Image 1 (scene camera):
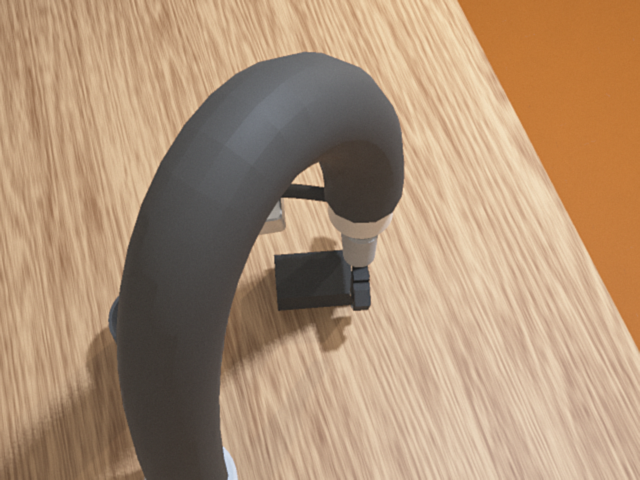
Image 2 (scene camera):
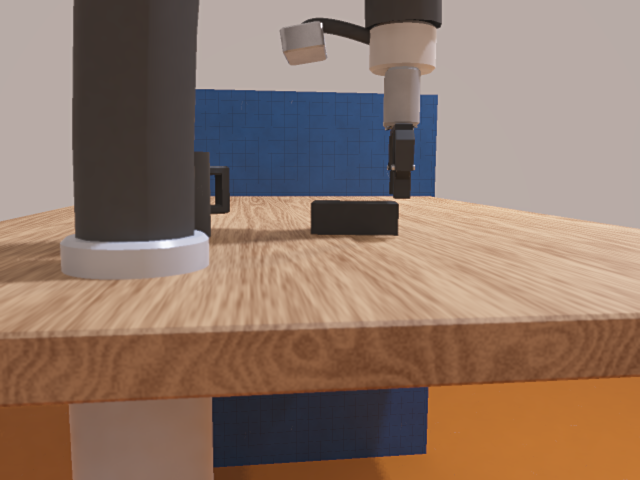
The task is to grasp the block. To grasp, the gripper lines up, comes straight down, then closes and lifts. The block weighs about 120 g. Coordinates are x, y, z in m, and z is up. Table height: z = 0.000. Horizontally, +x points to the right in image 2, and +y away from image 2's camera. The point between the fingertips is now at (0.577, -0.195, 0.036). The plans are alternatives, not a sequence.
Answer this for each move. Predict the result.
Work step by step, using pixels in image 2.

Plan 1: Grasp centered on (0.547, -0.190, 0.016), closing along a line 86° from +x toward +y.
Open fingertips: (367, 219) and (367, 213)
Their height above the table: 0.016 m
Way in: clear.
The fingers overlap it by 0.014 m from their tips.
Width at the pads: 0.053 m
Once gripped, the pads press on it head-on.
Weight: about 120 g
Center of mass: (354, 217), 0.013 m horizontally from the middle of where it's gripped
The pads can hold that.
Answer: It's held firmly, and lifts cleanly.

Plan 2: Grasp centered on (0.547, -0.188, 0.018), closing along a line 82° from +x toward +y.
Open fingertips: (365, 217) and (369, 211)
Their height above the table: 0.018 m
Way in: clear.
The fingers overlap it by 0.013 m from their tips.
Width at the pads: 0.055 m
Once gripped, the pads press on it about 5° from head-on.
Weight: about 120 g
Center of mass: (354, 217), 0.013 m horizontally from the middle of where it's gripped
The pads can hold that.
Answer: It's held firmly, and lifts cleanly.

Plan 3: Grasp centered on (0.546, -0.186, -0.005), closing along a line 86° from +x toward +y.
Open fingertips: (366, 240) and (365, 232)
Their height above the table: -0.005 m
Way in: a finger hits the table at (359, 237).
Answer: A finger hits the table on the way in.

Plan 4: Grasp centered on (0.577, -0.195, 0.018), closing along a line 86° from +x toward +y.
Open fingertips: (400, 217) and (396, 211)
Their height above the table: 0.018 m
Way in: clear.
The fingers overlap it by 0.012 m from their tips.
Width at the pads: 0.053 m
Once gripped, the pads press on it head-on.
Weight: about 120 g
Center of mass: (354, 217), 0.041 m horizontally from the middle of where it's gripped
The pads can hold that.
Answer: It's held firmly, and lifts cleanly.

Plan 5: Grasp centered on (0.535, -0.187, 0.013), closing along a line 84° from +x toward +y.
Open fingertips: (354, 222) and (356, 216)
Their height above the table: 0.013 m
Way in: clear.
The fingers overlap it by 0.017 m from their tips.
Width at the pads: 0.053 m
Once gripped, the pads press on it head-on.
Weight: about 120 g
Center of mass: (354, 217), 0.001 m horizontally from the middle of where it's gripped
The pads can hold that.
Answer: It's held firmly, and lifts cleanly.
